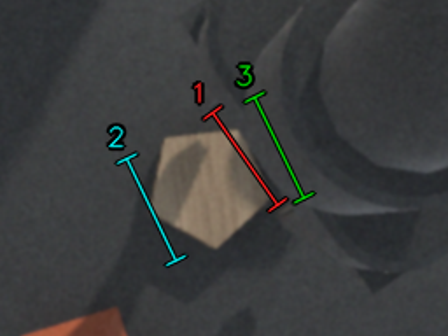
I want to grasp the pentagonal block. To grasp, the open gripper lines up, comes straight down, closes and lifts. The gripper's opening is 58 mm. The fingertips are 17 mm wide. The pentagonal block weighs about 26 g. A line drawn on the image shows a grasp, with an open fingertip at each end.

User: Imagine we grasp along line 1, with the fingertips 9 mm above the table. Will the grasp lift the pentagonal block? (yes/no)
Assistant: yes
